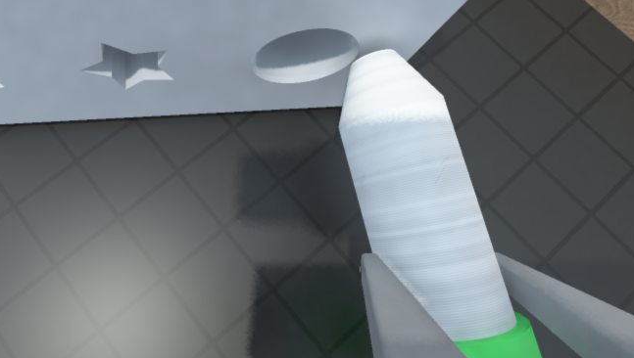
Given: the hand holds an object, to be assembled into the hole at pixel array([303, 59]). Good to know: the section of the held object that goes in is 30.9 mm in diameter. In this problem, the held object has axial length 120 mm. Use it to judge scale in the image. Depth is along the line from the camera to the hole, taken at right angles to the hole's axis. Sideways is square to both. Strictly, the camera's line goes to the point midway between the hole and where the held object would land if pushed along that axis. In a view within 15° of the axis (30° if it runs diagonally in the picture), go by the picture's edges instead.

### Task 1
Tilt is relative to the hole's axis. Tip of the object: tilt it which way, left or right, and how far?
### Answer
6° to the right

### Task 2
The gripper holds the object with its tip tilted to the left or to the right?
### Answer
The tip is tilted to the left.

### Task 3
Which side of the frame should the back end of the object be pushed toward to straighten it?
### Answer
Left

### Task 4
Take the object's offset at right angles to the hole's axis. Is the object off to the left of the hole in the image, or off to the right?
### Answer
It's off to the right.

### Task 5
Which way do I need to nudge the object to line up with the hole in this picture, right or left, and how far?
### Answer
Left, 20.8 mm

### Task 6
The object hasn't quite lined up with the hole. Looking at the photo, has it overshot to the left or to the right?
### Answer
It has overshot to the right.

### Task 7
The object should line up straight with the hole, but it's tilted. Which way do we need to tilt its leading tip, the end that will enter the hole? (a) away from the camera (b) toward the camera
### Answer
a
